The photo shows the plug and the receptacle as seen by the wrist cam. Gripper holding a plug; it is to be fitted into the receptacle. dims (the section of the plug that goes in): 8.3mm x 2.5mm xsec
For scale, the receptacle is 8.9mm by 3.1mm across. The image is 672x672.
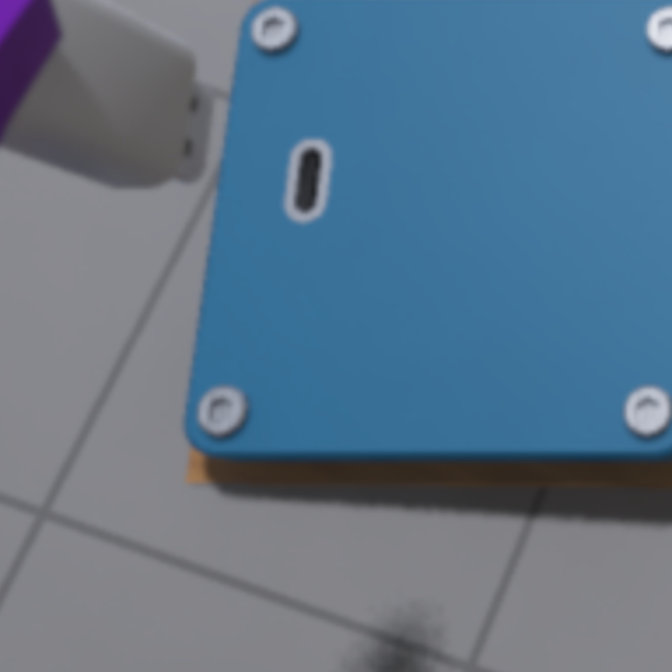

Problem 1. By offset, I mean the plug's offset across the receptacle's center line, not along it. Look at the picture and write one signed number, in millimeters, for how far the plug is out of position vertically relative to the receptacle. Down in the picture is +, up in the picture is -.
+16.1 mm
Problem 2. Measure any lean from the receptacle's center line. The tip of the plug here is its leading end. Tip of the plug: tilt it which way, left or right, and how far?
7° to the left
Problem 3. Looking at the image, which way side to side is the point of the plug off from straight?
Right
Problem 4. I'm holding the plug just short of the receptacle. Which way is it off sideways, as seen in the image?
Right.
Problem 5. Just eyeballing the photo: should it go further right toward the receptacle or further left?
It should go further left.
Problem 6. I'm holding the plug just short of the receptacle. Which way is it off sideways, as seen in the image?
Right.
